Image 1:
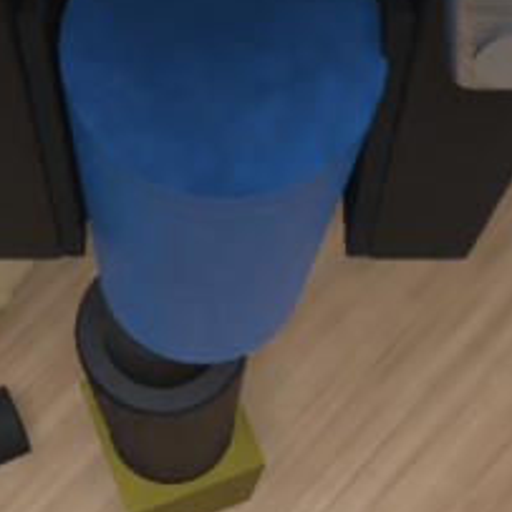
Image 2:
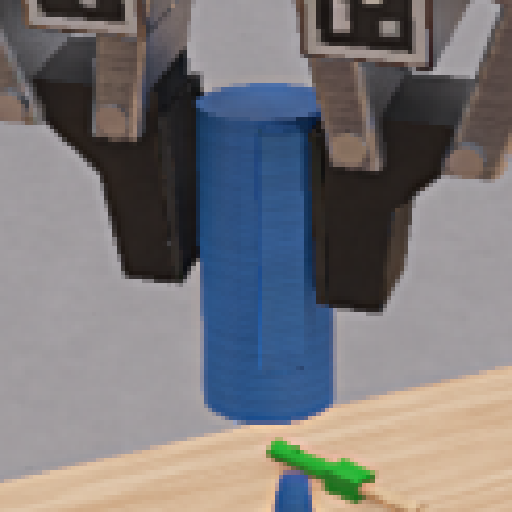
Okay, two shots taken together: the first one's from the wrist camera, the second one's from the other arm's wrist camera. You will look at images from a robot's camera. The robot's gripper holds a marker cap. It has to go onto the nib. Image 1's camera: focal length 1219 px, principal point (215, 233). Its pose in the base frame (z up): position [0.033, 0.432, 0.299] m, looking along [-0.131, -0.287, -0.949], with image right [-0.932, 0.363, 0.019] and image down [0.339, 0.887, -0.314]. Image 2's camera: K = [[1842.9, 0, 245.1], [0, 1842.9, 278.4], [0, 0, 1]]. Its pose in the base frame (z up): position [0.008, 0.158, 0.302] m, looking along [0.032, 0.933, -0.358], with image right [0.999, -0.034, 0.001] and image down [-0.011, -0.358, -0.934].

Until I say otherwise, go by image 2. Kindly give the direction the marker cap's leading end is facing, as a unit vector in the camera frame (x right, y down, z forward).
[0.02, 0.94, 0.35]
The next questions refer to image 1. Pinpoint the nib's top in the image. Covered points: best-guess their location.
(158, 278)
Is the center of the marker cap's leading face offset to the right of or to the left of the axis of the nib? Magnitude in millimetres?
right, 4.3 mm
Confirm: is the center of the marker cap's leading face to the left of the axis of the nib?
no
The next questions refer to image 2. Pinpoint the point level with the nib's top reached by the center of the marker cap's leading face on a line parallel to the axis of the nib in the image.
(268, 468)
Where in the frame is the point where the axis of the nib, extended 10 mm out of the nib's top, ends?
(294, 416)
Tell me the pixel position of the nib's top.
(293, 478)
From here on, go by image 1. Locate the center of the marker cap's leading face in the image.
(202, 263)
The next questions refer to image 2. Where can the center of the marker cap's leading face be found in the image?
(269, 398)
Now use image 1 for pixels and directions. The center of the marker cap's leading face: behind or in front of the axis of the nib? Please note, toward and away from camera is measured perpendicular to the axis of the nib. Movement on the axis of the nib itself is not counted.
in front
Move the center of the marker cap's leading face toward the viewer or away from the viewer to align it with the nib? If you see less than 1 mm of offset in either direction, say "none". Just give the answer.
away
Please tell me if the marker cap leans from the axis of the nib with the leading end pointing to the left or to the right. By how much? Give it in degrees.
left, 1°
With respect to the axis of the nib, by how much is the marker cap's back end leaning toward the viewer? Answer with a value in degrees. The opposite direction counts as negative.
0
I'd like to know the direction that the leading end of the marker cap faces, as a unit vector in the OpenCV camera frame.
[-0.04, 0.31, 0.95]
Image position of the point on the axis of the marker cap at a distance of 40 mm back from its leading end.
(220, 78)
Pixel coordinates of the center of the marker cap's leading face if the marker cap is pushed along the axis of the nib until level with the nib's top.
(201, 295)
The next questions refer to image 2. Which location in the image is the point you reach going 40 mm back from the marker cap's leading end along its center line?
(265, 132)
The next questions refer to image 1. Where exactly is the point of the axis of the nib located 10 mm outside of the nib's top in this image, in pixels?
(155, 249)
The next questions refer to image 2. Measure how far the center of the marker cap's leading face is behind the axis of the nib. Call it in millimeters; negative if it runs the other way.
3.1
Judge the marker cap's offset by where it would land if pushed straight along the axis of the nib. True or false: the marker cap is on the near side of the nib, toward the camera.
False
